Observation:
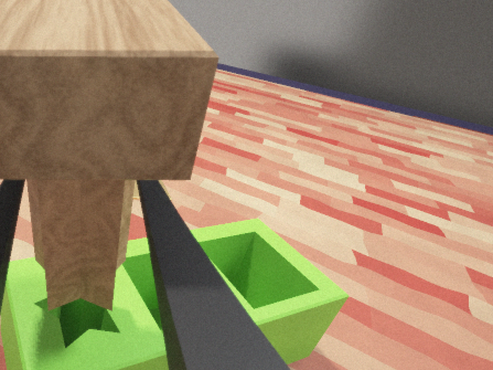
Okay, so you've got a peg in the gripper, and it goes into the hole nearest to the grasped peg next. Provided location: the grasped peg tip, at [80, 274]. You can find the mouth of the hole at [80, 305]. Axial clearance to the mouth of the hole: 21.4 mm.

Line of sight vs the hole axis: 39°
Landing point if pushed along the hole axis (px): [75, 306]
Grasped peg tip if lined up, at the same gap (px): [85, 273]
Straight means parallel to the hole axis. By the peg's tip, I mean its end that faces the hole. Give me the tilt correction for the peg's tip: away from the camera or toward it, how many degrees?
Toward the camera, 8°
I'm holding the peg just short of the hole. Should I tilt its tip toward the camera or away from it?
Toward the camera.
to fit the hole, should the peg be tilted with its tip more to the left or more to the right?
left
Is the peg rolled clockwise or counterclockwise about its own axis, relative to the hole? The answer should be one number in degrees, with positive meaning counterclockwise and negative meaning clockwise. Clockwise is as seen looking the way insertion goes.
-19
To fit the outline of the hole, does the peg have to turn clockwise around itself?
No
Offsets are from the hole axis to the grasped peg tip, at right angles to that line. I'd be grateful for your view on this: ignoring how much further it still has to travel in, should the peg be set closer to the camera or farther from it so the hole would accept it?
farther
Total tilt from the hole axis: 10°
